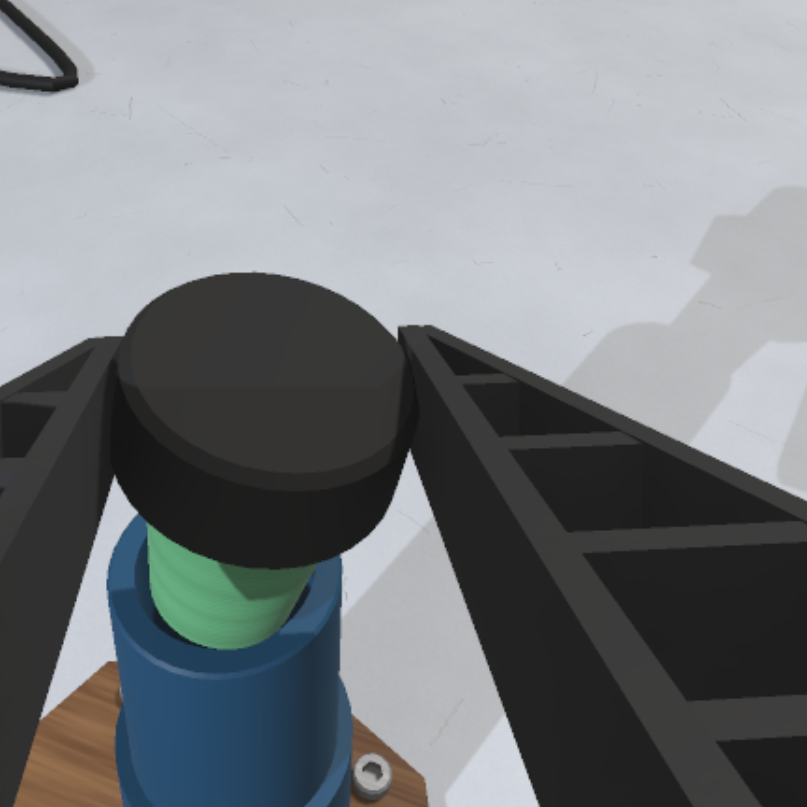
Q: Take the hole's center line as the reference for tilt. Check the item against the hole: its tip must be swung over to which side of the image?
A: Right
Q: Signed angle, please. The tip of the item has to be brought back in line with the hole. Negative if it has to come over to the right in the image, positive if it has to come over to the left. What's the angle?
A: -10.8°
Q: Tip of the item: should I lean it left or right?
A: Right.
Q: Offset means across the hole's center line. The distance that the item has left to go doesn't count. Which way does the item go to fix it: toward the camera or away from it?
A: Away from the camera, 5 mm.
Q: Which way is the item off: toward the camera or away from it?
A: Toward the camera, 5 mm.
